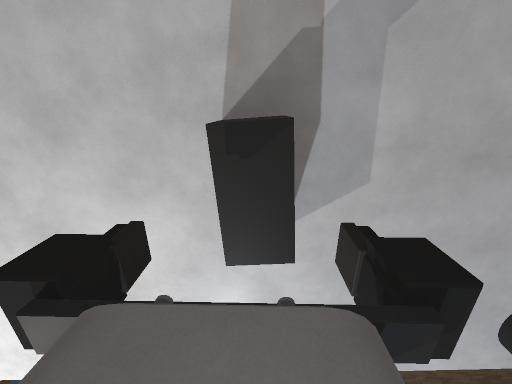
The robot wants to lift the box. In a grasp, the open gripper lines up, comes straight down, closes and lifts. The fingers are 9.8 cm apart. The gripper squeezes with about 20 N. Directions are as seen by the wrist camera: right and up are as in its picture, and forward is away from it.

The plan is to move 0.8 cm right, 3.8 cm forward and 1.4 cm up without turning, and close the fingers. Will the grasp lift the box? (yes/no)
no
